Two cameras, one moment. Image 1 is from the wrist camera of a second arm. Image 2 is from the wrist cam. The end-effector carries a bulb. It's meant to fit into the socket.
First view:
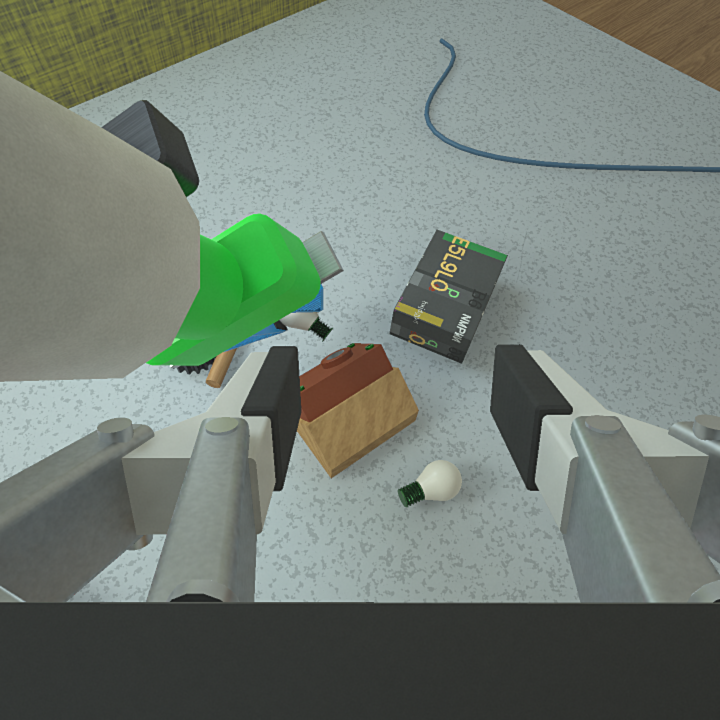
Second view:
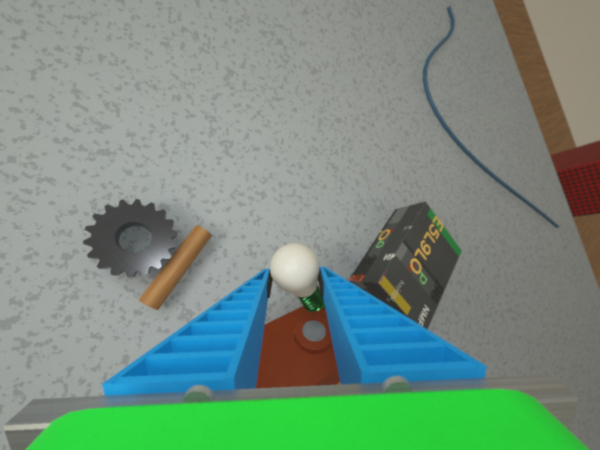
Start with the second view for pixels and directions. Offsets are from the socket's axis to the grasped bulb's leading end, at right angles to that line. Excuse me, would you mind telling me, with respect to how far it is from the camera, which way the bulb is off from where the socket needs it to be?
Too far from the camera

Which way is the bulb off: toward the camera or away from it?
Away from the camera, 7.5 mm.

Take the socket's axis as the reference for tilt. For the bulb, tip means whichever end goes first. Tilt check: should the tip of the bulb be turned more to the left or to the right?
left

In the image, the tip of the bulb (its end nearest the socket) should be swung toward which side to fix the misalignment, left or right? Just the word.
left

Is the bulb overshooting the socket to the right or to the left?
left
